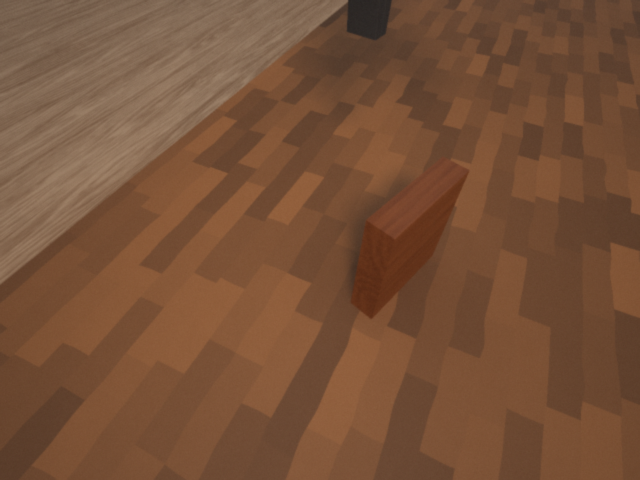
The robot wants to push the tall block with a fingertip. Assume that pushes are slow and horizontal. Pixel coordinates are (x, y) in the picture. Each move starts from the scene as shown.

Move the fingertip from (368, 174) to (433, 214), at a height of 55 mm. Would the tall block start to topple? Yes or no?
Yes

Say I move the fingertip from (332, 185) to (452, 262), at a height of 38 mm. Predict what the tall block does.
It starts to tip over.

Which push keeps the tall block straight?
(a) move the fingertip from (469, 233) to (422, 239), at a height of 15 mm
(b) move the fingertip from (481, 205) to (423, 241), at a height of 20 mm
(b)
